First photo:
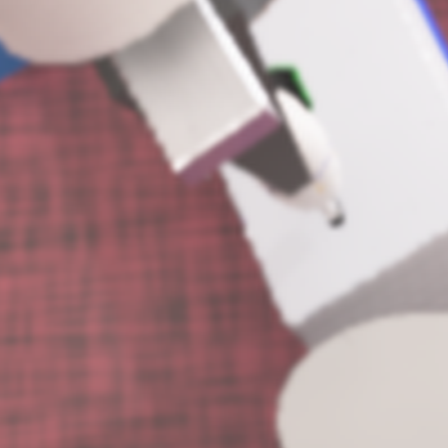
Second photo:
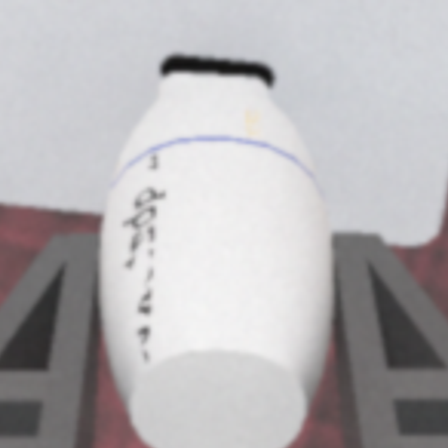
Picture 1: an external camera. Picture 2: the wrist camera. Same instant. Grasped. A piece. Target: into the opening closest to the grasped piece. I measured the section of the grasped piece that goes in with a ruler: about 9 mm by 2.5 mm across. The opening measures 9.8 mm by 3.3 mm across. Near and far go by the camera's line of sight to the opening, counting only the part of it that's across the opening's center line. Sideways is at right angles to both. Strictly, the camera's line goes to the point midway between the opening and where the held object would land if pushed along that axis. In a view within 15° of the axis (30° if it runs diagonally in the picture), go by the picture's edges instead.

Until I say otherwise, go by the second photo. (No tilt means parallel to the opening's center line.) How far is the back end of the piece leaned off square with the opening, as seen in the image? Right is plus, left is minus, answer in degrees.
4°

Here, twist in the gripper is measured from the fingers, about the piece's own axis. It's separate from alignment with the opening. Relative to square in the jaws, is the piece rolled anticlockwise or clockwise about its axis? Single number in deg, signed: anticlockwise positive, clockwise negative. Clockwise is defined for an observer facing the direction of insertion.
-5
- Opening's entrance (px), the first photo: (332, 210)
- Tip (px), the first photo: (328, 204)
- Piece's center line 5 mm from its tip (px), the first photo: (316, 190)
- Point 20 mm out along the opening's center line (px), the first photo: (282, 148)
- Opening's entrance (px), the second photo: (217, 73)
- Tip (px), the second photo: (214, 87)
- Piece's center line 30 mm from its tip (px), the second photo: (217, 383)
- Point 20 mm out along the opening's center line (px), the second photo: (200, 248)
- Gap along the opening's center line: 1.9 mm
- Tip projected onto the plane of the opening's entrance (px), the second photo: (215, 73)
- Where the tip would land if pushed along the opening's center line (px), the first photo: (332, 210)
